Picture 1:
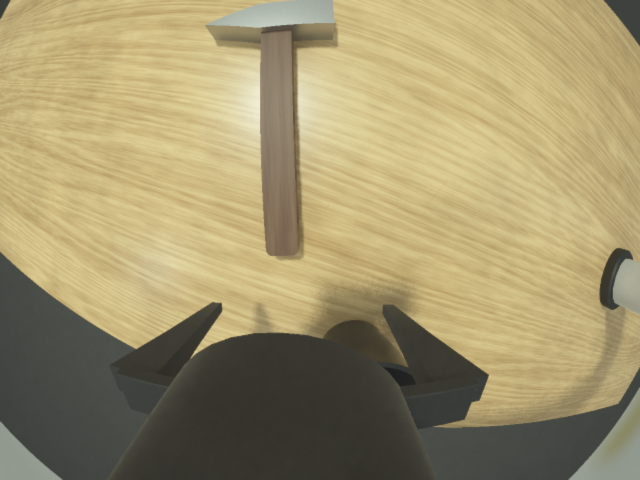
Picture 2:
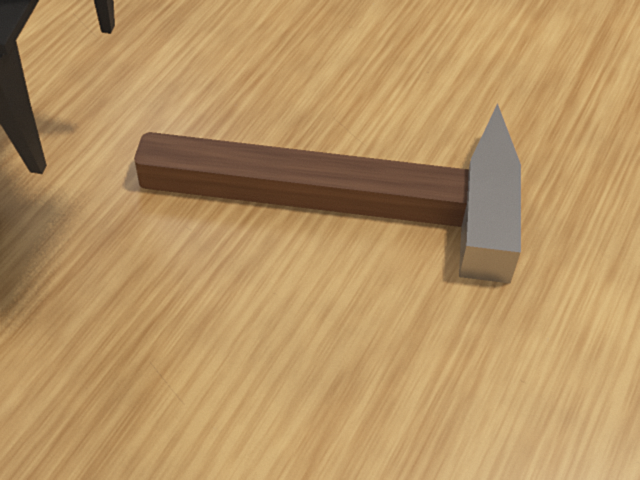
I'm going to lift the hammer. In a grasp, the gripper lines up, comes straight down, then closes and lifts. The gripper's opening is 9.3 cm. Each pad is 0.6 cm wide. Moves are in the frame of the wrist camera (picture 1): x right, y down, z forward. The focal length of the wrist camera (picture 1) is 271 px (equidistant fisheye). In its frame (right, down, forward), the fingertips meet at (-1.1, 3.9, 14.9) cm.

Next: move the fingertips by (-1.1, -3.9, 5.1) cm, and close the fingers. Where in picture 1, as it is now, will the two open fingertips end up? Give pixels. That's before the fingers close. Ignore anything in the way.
(230, 239) and (353, 240)

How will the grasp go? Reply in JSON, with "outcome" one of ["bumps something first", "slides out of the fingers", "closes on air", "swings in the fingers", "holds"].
{"outcome": "swings in the fingers"}

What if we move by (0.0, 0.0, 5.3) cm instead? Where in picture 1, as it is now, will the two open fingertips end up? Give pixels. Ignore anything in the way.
(246, 290) and (366, 291)

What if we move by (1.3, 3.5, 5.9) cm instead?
(265, 331) and (380, 331)

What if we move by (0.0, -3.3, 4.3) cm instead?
(241, 248) and (370, 249)

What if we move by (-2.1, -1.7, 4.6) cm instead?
(217, 269) and (341, 271)

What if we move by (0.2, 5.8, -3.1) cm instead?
(217, 419) and (390, 422)

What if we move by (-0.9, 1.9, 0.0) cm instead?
(211, 334) and (366, 339)

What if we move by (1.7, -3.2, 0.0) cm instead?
(248, 251) and (412, 252)

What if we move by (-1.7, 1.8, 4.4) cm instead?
(222, 314) and (345, 317)
